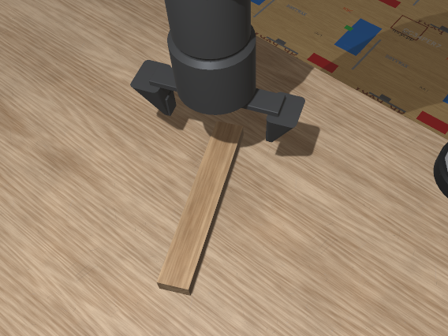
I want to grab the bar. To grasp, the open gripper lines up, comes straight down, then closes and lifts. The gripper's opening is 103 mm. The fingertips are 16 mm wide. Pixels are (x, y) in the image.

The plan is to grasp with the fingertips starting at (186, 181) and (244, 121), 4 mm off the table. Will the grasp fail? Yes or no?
Yes
